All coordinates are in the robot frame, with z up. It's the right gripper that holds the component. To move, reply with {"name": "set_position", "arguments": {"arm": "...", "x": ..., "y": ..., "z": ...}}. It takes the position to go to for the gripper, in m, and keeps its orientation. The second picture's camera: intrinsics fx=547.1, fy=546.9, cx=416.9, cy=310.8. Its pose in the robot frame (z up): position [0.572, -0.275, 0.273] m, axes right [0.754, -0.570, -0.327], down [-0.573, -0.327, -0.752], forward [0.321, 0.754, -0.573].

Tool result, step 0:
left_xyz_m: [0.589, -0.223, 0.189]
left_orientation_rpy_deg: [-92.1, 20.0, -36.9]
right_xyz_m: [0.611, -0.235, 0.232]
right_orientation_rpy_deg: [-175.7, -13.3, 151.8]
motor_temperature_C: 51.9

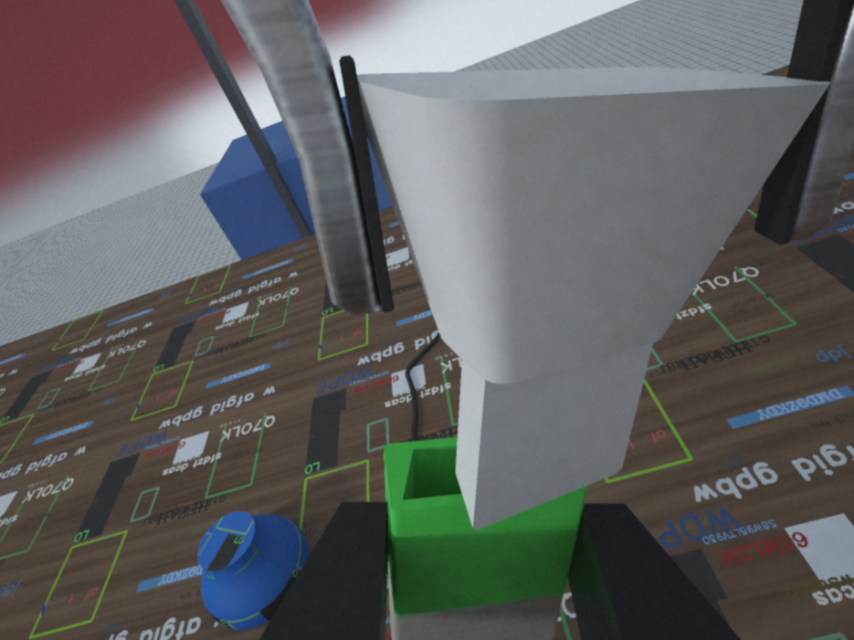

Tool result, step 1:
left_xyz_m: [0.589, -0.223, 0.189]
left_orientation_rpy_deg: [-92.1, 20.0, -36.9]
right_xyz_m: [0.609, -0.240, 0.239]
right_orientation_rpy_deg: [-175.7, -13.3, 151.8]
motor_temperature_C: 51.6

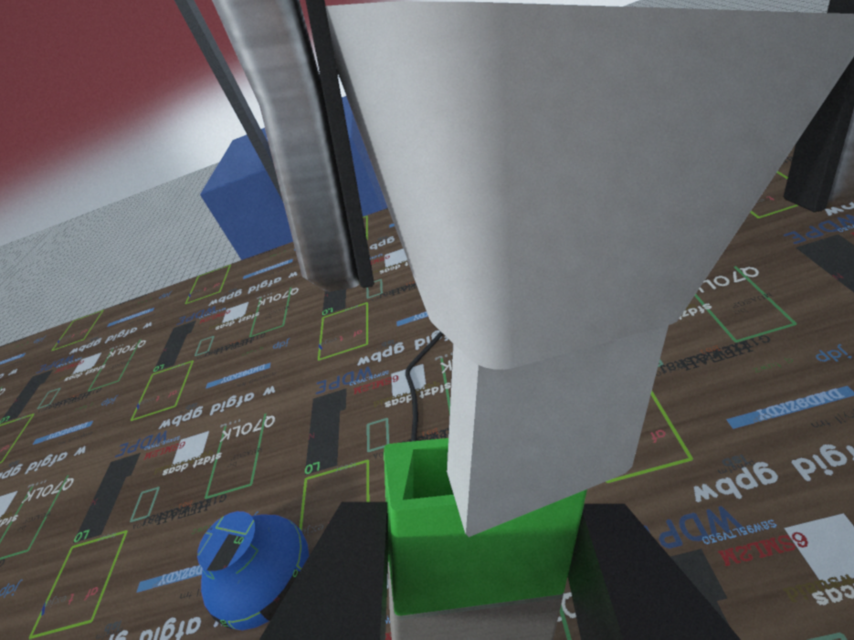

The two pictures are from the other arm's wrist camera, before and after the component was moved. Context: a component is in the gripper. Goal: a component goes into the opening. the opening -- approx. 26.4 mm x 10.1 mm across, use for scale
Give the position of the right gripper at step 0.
[0.611, -0.235, 0.232]
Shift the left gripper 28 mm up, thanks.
{"name": "set_position", "arguments": {"arm": "left", "x": 0.589, "y": -0.223, "z": 0.217}}
